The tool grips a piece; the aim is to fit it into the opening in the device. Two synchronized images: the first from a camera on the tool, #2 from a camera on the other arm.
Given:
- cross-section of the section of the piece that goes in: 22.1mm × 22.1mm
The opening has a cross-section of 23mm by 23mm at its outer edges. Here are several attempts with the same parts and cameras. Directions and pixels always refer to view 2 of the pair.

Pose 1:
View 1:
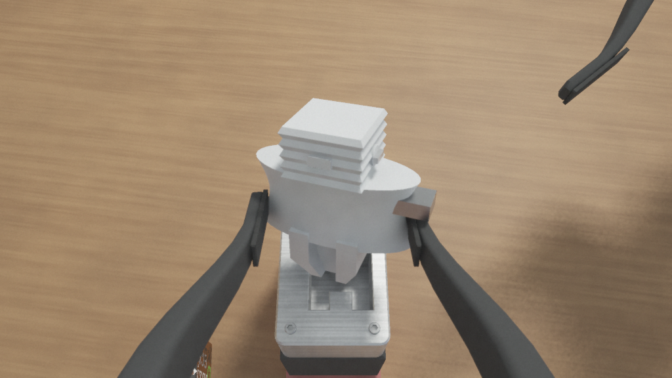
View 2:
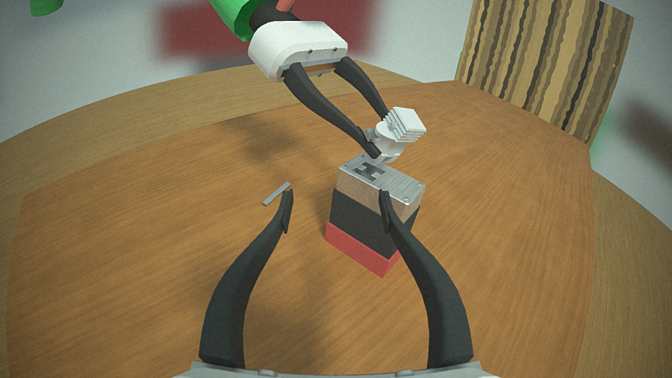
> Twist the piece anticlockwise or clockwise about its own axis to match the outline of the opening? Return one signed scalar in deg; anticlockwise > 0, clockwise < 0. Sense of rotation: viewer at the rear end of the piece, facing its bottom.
21
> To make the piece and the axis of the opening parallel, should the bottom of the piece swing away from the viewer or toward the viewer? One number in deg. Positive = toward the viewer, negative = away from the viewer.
14

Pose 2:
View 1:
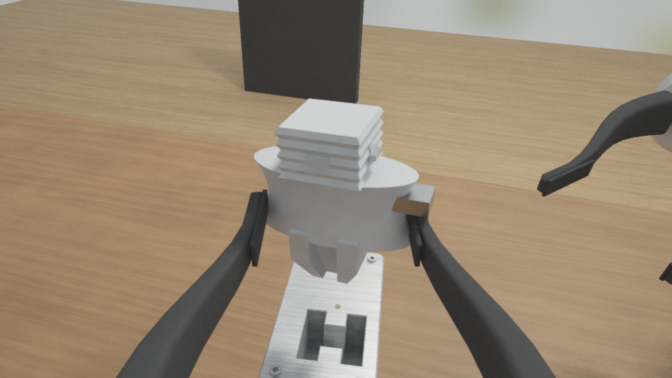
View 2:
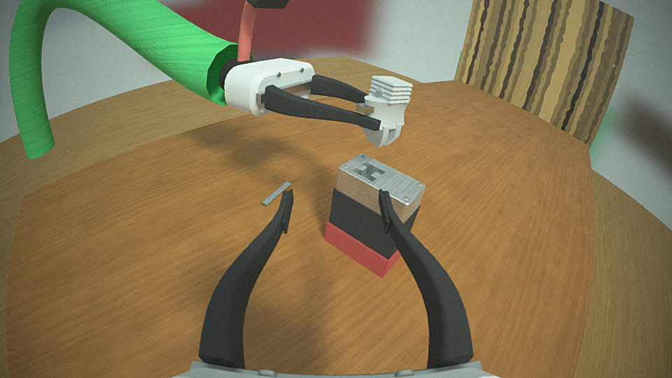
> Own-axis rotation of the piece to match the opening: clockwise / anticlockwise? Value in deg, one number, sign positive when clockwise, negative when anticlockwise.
-13
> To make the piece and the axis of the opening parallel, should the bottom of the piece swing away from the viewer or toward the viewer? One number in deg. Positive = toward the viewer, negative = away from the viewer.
-3

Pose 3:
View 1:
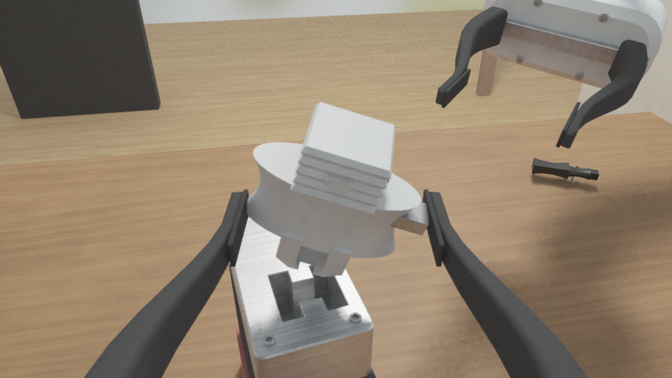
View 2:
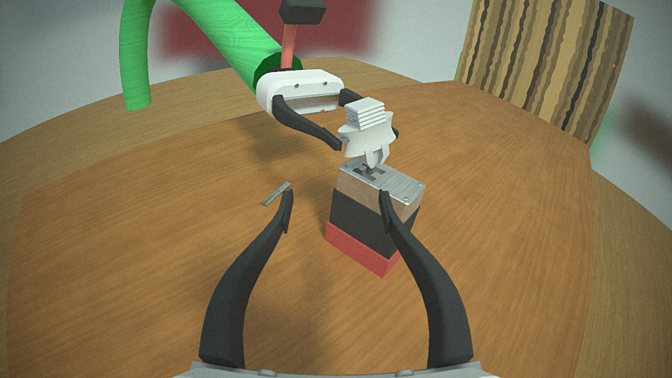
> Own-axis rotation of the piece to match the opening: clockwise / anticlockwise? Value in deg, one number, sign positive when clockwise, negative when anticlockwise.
-26

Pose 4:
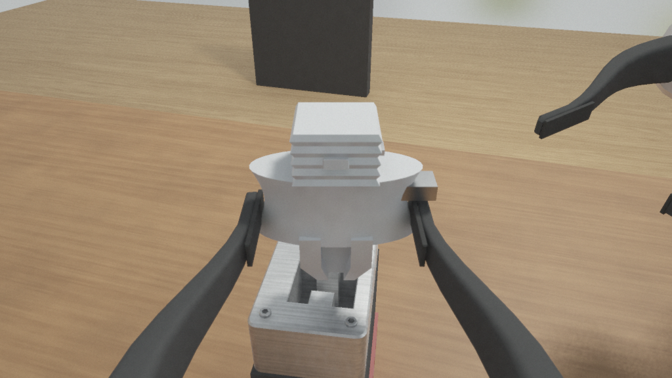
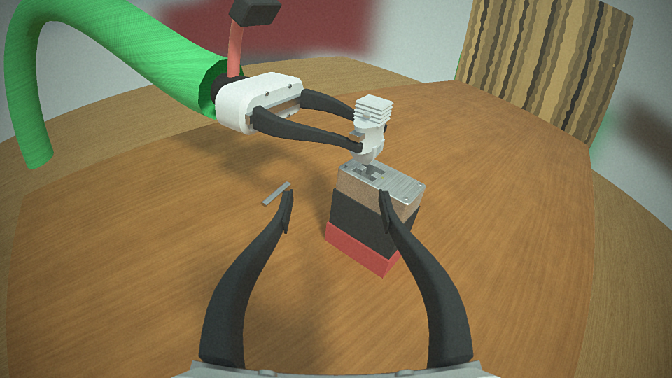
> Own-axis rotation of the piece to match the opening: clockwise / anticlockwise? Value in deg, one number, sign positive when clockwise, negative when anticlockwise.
8
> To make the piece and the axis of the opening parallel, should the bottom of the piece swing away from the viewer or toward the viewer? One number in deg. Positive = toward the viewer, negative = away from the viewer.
0

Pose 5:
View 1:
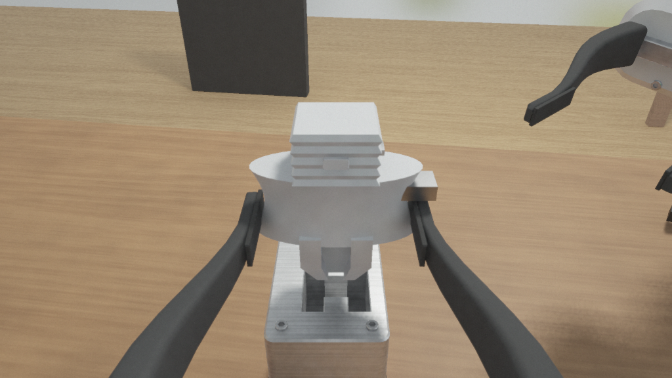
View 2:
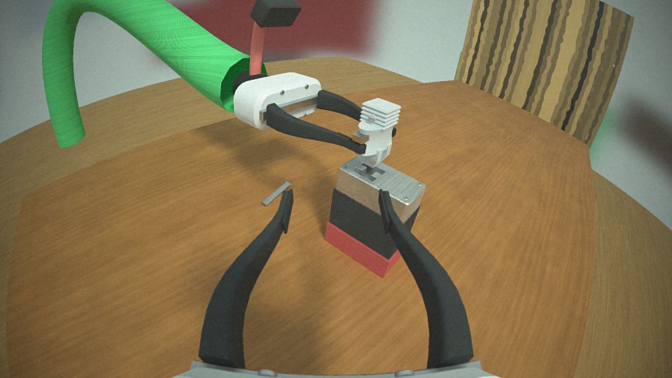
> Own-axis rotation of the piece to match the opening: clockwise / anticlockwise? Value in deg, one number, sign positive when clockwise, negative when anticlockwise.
0
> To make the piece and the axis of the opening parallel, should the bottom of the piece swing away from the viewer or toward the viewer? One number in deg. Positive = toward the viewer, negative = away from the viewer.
0
